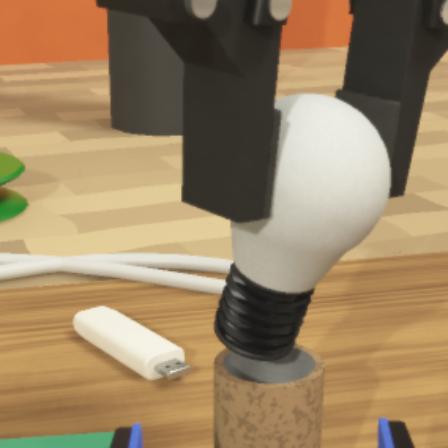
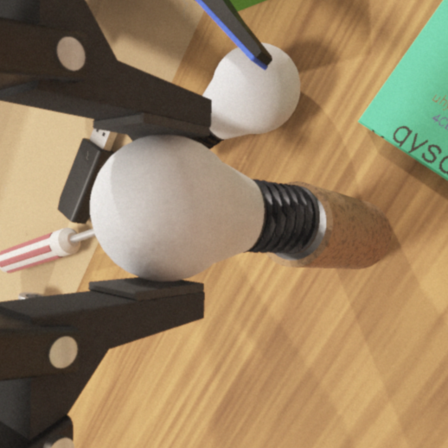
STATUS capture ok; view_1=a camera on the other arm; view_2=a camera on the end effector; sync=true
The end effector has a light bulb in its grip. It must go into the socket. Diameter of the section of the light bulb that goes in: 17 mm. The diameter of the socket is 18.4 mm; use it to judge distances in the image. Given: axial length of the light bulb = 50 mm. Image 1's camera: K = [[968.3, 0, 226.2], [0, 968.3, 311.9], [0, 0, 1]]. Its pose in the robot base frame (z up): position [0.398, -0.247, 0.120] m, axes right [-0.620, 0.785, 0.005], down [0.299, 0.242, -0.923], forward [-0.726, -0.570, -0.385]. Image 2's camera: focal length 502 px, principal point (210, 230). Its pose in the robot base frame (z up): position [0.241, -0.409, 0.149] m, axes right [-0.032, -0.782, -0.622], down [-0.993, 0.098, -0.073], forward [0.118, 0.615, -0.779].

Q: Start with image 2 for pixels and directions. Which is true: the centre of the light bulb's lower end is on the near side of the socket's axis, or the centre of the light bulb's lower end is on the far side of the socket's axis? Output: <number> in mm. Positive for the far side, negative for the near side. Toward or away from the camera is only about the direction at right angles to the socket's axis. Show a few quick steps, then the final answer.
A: Image 2: leading end at (297, 219), socket at (292, 224)
Image 1: leading end at (252, 335), socket at (269, 362)
Let g be the gap along the axis, d the offset away from image 2's camera, and s the offset downward in image 2
s ≈ -1.2 mm
In image 2 it looks -0.9 mm out along the axis: 0.5 g + 0.87 d + 0.01 s = -0.9
In image 1 it looks 5.3 mm out along the axis: 0.9 g - 0.33 d + 0.27 s = 5.3
Solving: g = 4.9 mm, d = -3.8 mm
Answer: -3.8

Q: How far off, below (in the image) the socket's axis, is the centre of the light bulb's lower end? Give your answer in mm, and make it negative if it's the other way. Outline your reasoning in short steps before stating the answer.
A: Leading end at (297, 219), socket at (292, 224)
Gap along the axis ≈ 4.8 mm
Pushed straight in, it lands at (306, 221)
Its miss has a component of 5.0 px toward the top of the picture
Scale that way ≈ 3.97 px/mm
Offset = 5.0 / 3.97 = 1.3 mm
Answer: -1.3

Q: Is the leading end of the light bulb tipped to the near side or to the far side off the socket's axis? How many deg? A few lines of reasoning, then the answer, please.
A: Leading end at (297, 219)
50 mm back along its center line: (98, 202)
If it were straight, that would be at (148, 192)
The difference has a component of 59.6 px to the far side
At about 3.77 px/mm, that's 59.6 / 3.77 = 15.8 mm
Its back end leans asin(15.8 / 50) = 18° that way, so its leading end points to the near side
Answer: Near side, 18°

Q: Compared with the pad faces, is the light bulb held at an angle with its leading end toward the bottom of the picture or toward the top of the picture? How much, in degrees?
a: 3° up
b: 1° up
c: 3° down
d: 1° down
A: c

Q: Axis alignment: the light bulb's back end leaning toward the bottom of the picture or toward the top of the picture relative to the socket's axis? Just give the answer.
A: Down

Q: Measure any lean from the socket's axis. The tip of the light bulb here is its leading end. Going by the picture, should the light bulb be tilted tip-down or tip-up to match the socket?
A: tip-down
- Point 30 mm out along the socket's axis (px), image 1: (272, 217)
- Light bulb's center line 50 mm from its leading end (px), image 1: (330, 106)
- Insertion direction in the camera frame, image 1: [-0.01, 0.92, 0.38]
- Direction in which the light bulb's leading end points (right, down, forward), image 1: [-0.25, 0.79, 0.56]
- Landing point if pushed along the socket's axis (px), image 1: (252, 357)

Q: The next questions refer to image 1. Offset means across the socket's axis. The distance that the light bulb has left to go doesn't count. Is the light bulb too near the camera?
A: No

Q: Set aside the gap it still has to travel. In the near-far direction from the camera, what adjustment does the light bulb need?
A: Move it nearer the camera.

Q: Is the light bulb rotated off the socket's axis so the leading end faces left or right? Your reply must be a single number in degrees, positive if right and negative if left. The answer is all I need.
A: -15

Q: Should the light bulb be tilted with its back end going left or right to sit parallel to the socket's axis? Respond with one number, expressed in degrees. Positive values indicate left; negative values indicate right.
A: +15
